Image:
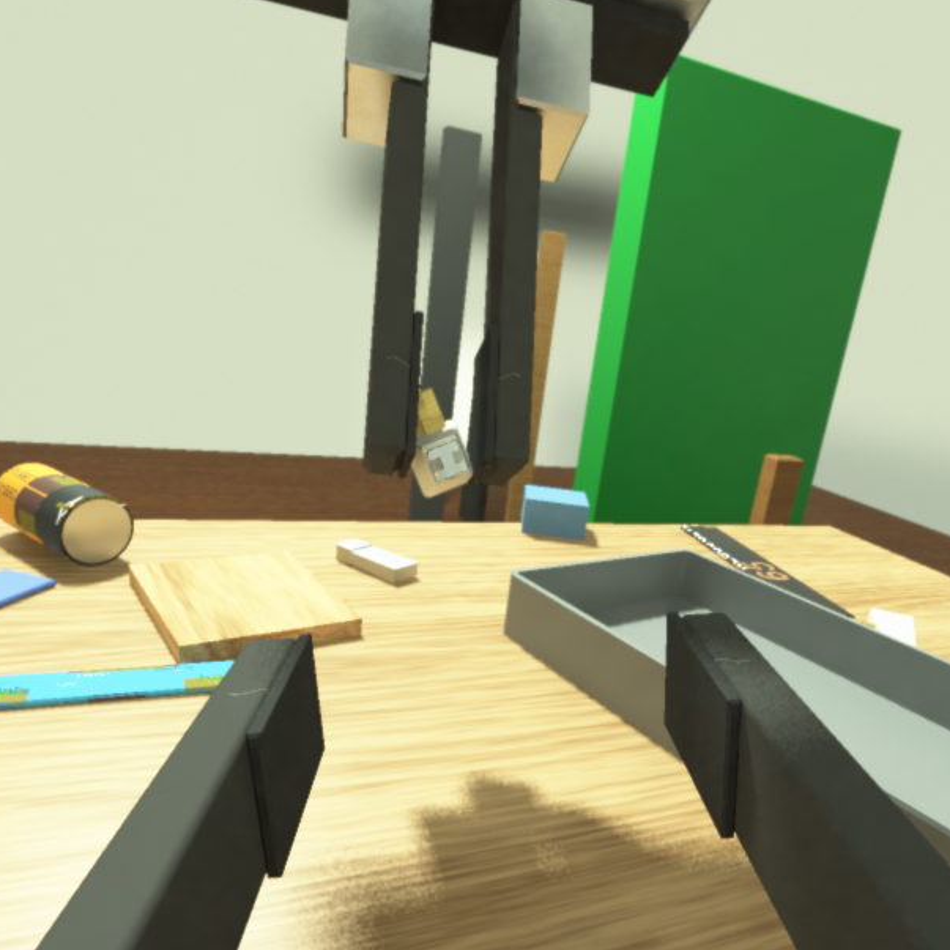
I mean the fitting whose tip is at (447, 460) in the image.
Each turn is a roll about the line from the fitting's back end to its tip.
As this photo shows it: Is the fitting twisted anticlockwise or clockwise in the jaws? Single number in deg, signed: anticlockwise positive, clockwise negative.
27
